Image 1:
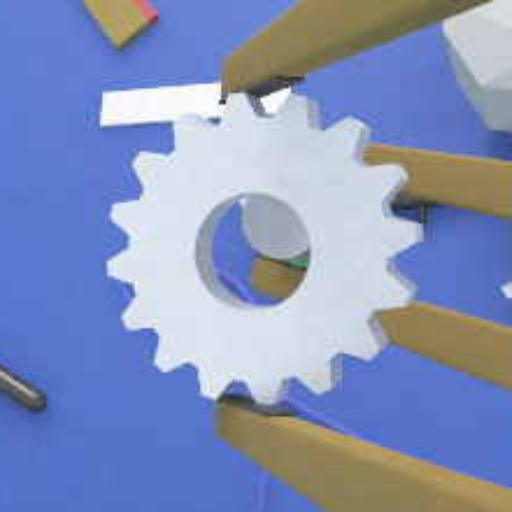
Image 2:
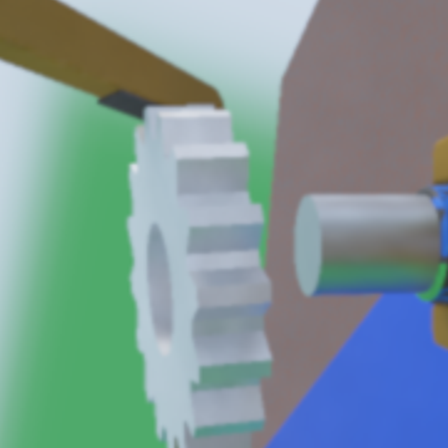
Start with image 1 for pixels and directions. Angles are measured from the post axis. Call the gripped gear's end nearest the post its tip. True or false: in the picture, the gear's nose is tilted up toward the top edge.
True
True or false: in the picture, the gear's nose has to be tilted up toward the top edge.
False
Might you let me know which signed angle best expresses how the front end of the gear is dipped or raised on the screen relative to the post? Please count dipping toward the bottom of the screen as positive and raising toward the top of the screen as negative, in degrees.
-3°
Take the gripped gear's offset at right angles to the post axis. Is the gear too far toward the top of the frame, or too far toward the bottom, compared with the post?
Too far toward the bottom
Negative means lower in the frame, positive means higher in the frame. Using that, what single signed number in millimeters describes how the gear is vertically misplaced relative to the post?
-5 mm
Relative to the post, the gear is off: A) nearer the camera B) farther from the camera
A
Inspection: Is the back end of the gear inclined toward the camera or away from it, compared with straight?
The back end is inclined 2° toward the camera.
